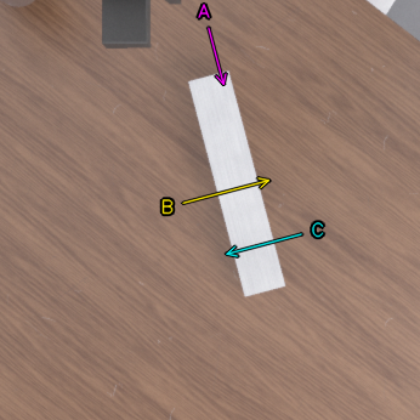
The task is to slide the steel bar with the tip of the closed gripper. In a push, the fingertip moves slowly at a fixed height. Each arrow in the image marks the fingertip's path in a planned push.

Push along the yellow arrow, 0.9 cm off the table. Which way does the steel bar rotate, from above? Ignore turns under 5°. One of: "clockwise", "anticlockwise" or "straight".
anticlockwise
